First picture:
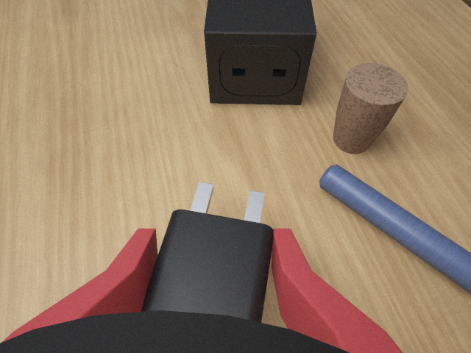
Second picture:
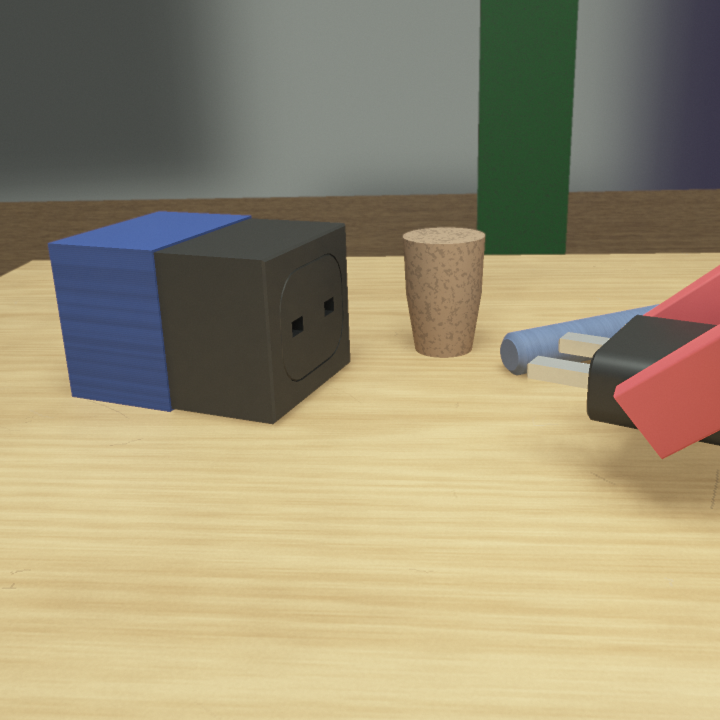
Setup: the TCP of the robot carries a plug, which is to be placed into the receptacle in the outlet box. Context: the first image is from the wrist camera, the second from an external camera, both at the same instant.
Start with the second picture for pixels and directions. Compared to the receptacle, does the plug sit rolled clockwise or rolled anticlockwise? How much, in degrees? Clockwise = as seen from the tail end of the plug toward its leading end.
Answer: 0 degrees
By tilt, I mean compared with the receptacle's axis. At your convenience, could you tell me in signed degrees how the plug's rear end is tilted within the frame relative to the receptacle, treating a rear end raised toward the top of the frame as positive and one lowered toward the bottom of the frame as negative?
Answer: -3°
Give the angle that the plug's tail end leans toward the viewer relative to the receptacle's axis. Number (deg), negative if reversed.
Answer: 9
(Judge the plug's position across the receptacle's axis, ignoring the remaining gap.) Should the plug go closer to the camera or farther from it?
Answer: Farther
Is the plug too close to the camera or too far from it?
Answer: Too close
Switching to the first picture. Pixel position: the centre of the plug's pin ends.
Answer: (231, 188)
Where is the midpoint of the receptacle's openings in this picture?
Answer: (259, 72)
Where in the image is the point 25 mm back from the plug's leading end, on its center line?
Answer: (218, 243)
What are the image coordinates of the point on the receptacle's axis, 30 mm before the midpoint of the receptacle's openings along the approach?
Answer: (259, 113)
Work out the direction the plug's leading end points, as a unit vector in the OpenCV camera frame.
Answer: [0.19, -0.82, 0.53]
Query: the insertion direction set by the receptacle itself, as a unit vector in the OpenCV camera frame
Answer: [0.03, -0.84, 0.55]
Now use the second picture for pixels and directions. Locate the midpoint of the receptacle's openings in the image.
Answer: (313, 316)
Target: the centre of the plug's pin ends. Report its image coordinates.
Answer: (547, 353)
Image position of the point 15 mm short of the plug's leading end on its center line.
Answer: (603, 362)
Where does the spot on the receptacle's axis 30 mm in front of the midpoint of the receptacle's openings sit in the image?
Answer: (405, 325)
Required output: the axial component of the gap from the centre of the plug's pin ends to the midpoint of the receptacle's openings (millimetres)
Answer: 74.2 mm
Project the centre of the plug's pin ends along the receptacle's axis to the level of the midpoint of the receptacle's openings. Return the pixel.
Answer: (295, 327)
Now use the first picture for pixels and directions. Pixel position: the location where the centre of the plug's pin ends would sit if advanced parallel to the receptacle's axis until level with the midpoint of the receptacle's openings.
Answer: (236, 72)
